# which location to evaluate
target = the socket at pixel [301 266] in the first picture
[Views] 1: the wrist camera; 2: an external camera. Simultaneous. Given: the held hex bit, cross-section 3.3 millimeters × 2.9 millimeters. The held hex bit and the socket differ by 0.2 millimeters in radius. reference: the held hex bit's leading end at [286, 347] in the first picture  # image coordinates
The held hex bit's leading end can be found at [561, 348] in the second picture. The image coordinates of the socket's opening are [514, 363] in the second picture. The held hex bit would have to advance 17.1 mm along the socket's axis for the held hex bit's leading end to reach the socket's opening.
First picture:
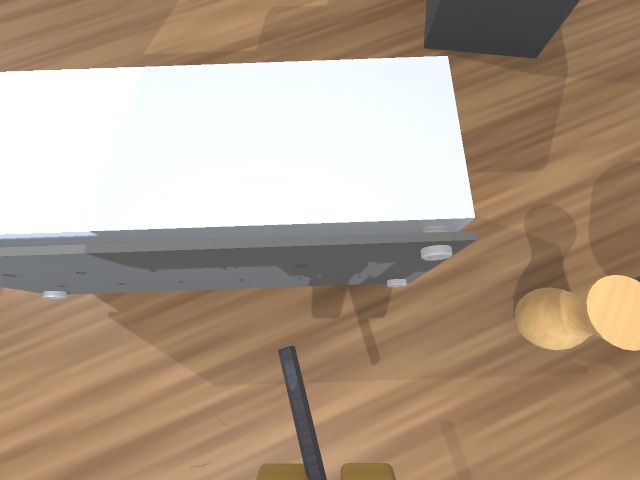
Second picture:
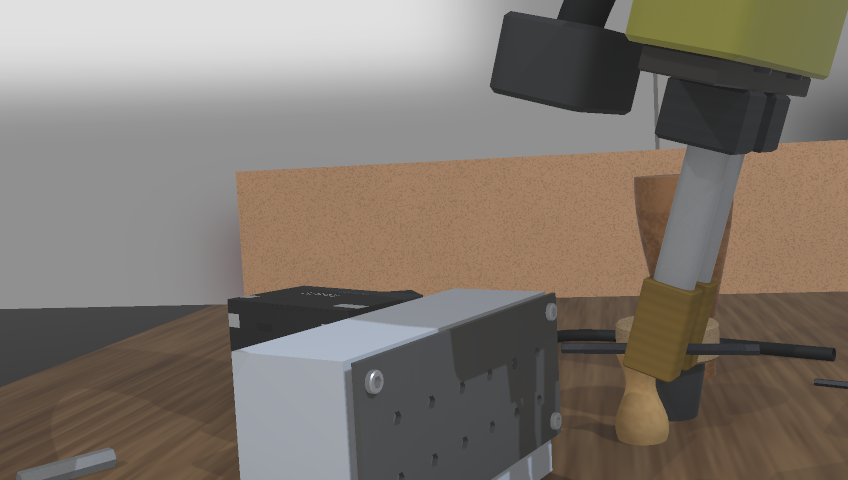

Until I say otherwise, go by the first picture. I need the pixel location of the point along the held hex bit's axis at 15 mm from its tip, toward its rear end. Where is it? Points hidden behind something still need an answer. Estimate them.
[305, 431]

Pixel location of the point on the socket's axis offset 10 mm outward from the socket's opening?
[301, 311]

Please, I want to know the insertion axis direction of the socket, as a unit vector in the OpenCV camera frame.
[-0.03, -0.96, 0.28]

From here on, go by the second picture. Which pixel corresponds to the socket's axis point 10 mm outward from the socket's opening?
[544, 365]

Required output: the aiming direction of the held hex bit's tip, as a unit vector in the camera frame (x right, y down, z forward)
[-0.94, 0.03, 0.33]

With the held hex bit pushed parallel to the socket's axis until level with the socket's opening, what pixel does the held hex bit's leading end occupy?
[509, 344]

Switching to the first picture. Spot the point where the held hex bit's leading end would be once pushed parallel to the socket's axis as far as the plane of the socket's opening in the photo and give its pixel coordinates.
[285, 260]

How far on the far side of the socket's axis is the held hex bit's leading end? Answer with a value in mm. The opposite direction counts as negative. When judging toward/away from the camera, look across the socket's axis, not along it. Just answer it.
-6.1

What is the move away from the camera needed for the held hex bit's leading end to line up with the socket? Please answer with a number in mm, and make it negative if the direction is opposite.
6.1

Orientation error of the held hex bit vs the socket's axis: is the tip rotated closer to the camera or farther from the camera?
farther

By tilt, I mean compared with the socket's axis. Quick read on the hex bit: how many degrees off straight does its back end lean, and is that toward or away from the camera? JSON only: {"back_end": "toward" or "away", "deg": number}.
{"back_end": "toward", "deg": 1.7}

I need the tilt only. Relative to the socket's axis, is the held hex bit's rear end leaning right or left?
right

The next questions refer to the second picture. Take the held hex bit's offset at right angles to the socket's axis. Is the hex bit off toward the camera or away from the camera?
toward the camera

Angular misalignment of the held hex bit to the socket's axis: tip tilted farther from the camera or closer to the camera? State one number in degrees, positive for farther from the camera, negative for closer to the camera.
-13.0
